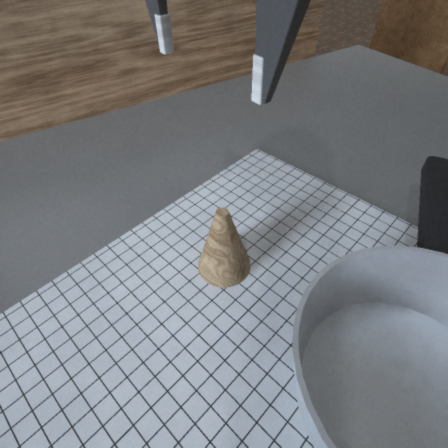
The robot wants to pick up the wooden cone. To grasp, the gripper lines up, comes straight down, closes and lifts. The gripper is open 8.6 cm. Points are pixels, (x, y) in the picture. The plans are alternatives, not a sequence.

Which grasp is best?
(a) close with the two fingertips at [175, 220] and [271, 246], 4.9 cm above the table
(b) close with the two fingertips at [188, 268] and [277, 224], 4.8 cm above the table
(a)

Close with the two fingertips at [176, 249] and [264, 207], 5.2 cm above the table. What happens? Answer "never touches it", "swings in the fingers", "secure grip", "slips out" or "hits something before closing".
secure grip

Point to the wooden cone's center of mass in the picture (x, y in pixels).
[223, 250]

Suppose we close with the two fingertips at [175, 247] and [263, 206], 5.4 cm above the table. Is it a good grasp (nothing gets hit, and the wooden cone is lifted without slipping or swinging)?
Yes.

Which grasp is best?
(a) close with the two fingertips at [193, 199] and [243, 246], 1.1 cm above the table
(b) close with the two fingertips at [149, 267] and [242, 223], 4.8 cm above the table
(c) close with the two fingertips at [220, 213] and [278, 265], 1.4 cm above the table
(b)

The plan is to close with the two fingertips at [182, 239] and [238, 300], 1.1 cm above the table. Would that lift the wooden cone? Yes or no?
No

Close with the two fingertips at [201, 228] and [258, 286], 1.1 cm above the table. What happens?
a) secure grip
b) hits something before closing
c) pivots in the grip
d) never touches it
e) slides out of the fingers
a

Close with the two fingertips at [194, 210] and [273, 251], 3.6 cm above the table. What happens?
It slips out as the fingers close.

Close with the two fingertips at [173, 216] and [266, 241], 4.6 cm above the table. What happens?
It's held firmly, and lifts cleanly.
